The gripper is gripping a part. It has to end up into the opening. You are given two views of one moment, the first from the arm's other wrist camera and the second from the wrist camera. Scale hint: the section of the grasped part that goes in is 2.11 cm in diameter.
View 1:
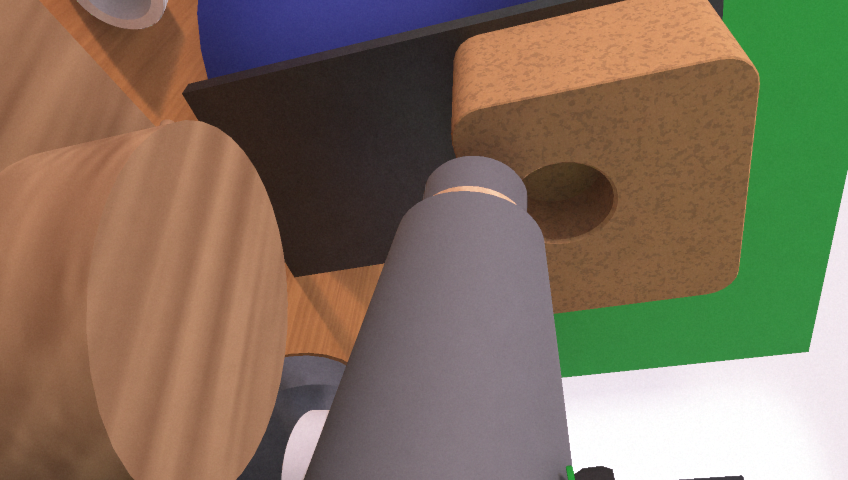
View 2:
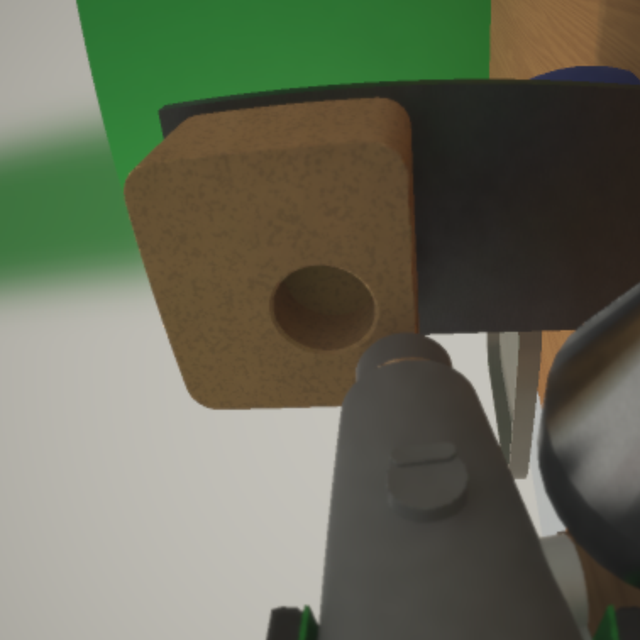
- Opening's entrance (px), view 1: (562, 205)
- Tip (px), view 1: (475, 193)
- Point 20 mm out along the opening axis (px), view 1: (573, 271)
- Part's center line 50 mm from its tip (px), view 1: (448, 419)
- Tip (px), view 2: (404, 370)
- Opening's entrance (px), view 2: (323, 311)
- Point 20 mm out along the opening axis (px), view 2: (311, 372)
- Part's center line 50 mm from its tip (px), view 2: (433, 564)
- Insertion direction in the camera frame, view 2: [-0.06, -0.65, 0.76]
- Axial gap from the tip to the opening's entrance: 6 mm
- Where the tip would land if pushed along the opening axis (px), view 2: (404, 353)
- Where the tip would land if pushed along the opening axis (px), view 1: (475, 176)

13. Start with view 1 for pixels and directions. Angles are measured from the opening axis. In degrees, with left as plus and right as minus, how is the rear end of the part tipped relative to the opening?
+6°

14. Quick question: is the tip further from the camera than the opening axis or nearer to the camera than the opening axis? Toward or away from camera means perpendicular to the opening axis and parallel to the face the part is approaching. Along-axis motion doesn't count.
Nearer

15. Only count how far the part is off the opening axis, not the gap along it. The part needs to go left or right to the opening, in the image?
Right

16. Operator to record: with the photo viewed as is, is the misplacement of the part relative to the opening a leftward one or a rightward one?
Leftward

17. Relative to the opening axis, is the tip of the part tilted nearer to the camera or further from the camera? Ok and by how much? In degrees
Nearer, 2 degrees

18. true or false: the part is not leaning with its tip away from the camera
true

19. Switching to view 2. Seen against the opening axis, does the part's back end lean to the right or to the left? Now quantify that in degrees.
Right, 5 degrees

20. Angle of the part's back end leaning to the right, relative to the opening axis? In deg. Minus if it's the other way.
5
